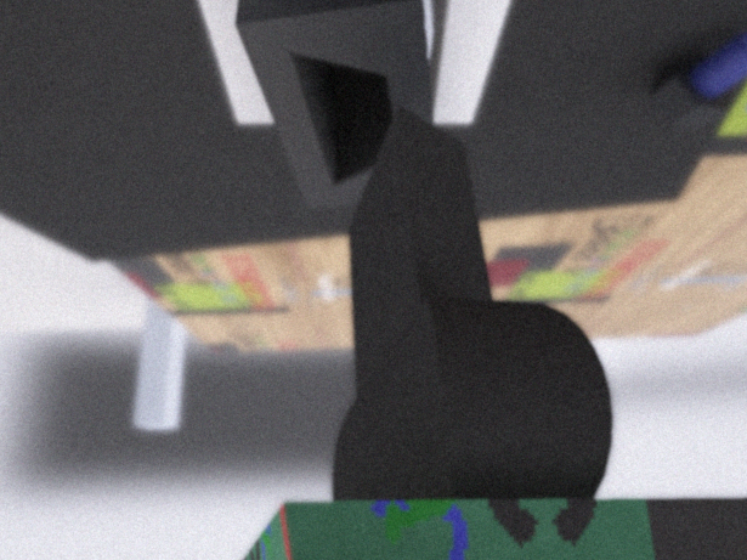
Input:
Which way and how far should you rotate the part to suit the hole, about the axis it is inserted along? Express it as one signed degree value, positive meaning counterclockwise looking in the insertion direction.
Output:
+21.7°
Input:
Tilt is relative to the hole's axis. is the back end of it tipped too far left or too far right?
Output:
right
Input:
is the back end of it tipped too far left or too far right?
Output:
right
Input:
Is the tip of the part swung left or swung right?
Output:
It's swung left.
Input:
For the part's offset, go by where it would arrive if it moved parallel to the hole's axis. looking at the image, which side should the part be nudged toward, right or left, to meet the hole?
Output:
left
